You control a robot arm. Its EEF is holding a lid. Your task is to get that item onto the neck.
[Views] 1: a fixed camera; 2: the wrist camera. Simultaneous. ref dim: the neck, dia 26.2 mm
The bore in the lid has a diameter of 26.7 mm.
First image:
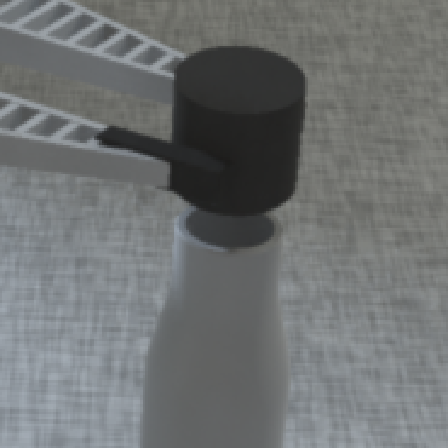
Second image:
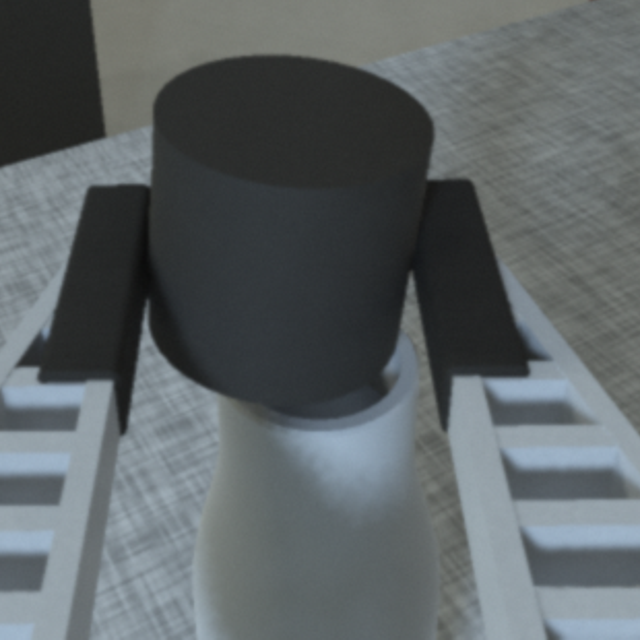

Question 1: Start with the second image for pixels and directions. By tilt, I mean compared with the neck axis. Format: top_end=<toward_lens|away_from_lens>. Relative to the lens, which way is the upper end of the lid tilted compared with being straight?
top_end=away_from_lens
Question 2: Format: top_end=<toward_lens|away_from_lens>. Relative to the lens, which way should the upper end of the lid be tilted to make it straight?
top_end=toward_lens
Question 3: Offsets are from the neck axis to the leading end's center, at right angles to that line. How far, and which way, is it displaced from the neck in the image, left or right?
5.4 mm left
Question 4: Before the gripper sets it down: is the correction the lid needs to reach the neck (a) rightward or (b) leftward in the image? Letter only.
a
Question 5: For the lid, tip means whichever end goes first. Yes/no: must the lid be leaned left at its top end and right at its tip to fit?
yes
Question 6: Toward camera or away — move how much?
2.8 mm away from the camera.
